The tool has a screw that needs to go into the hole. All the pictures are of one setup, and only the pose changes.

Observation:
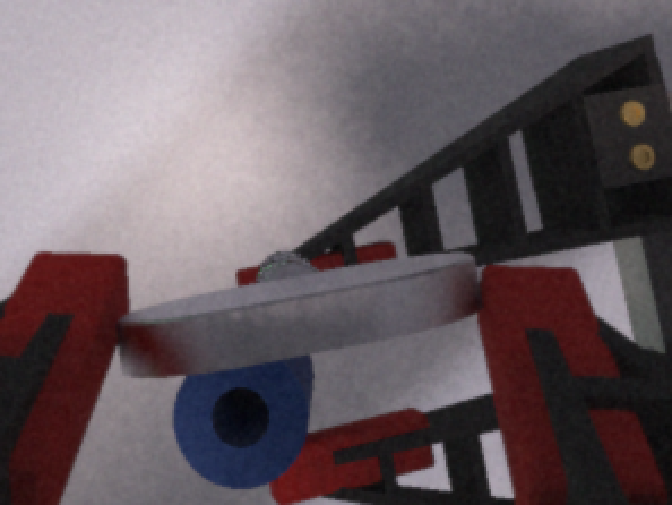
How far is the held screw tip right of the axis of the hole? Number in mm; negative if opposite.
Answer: 7

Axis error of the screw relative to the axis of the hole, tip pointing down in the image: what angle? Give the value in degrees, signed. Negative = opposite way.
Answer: 2

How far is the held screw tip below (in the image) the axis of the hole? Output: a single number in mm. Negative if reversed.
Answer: -22

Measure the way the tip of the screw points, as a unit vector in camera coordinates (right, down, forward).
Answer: [-0.05, 0.18, 0.98]

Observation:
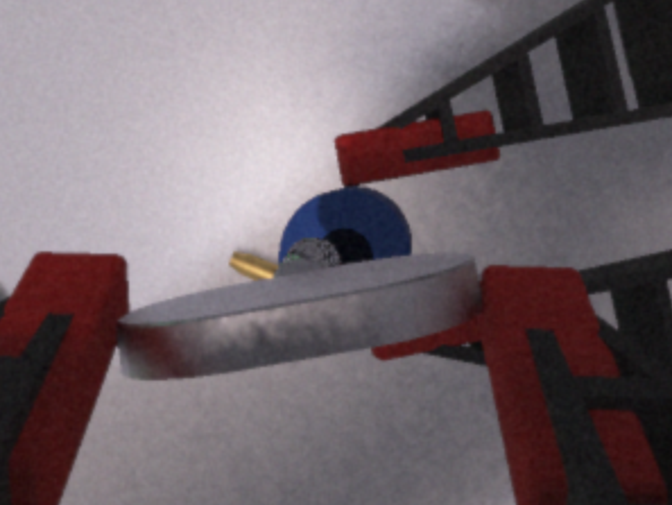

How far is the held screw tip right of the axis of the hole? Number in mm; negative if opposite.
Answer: -3

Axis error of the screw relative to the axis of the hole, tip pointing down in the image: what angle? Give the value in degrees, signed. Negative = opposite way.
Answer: 0

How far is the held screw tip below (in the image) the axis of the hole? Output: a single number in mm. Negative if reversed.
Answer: 0

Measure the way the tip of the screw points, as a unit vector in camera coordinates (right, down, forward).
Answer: [0.04, 0.14, 0.99]

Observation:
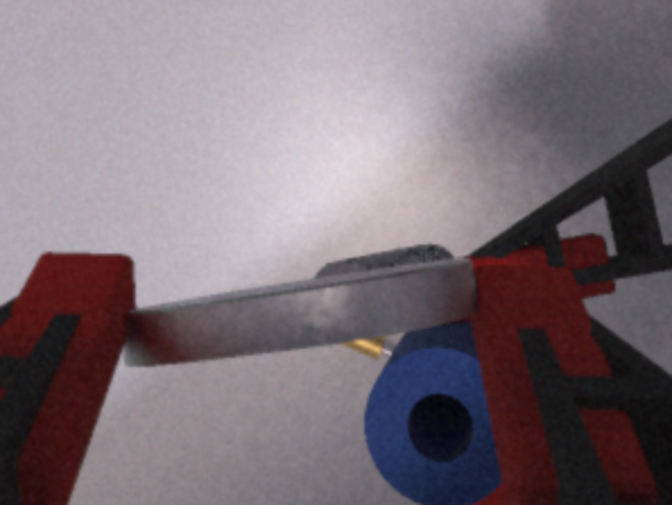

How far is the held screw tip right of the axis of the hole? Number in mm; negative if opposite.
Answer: -1

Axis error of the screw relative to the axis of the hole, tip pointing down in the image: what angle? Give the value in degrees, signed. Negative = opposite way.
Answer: 0

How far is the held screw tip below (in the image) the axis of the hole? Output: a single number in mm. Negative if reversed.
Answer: -20

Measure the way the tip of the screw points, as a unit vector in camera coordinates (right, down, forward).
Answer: [0.41, 0.14, 0.90]

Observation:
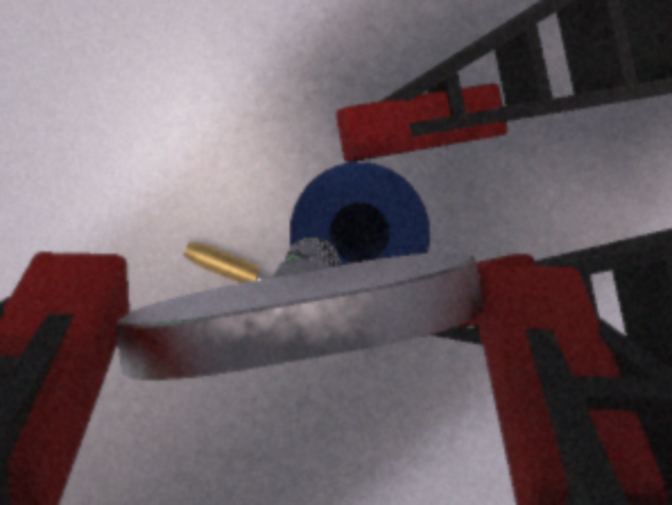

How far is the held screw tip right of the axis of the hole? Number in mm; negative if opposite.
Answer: -7

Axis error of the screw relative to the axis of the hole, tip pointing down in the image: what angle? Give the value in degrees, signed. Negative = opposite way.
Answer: 0

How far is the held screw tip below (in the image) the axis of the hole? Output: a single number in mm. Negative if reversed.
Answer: 4

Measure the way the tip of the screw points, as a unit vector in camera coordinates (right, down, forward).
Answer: [0.04, 0.14, 0.99]

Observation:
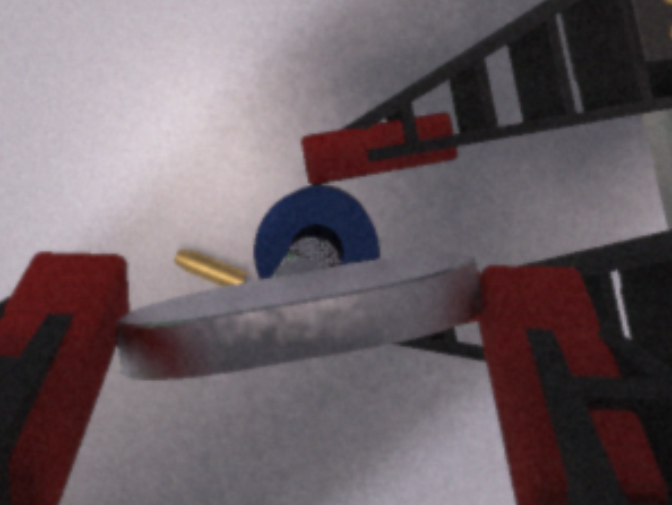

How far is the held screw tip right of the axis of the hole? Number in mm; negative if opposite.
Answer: 0

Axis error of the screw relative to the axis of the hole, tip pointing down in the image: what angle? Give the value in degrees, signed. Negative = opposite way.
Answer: 0

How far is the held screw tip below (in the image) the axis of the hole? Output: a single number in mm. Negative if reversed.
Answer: 0

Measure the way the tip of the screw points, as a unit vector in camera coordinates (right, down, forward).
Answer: [0.04, 0.14, 0.99]

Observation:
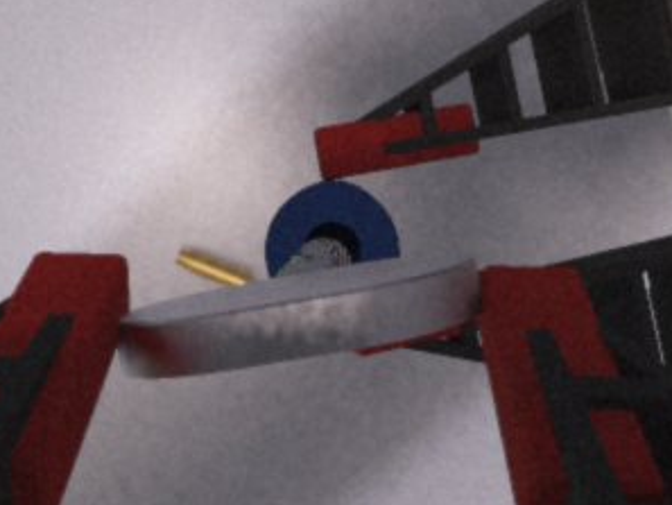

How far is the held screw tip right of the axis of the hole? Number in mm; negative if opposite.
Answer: -1

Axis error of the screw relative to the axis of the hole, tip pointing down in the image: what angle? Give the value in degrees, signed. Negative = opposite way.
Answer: 0

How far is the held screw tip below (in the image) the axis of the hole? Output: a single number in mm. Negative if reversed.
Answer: 1

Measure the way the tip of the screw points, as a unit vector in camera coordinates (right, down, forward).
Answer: [0.08, 0.14, 0.99]

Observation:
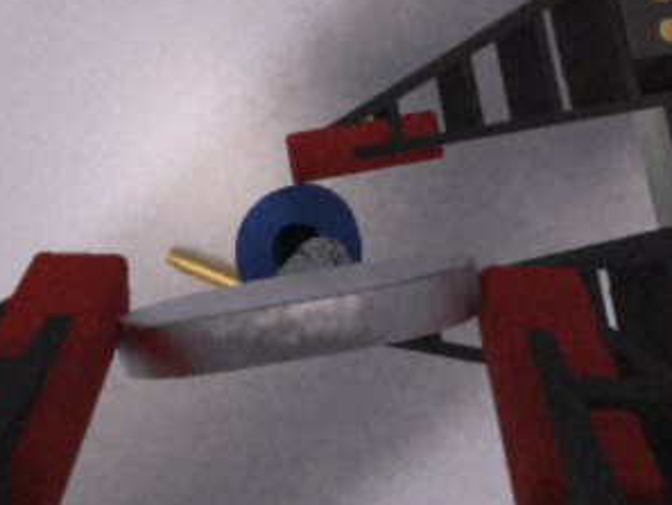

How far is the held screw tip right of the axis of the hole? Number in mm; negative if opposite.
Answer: 4

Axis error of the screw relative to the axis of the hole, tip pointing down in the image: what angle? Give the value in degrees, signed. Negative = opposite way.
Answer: 0

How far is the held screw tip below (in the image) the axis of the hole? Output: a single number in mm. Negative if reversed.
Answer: 0

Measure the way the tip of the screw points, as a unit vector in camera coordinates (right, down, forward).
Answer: [0.07, 0.14, 0.99]

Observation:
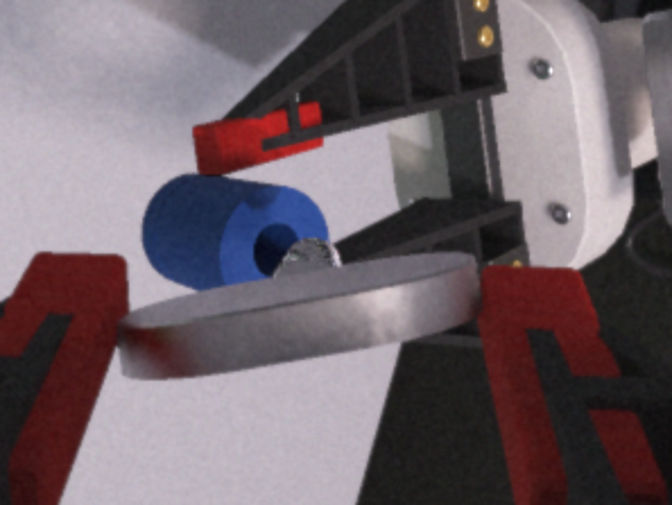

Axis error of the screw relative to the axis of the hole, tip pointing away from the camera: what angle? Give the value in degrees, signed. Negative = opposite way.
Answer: 34

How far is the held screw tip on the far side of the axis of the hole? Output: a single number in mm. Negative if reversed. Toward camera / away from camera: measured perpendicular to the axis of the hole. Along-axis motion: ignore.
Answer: -7

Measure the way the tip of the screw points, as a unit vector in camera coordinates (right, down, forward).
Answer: [0.04, 0.14, 0.99]
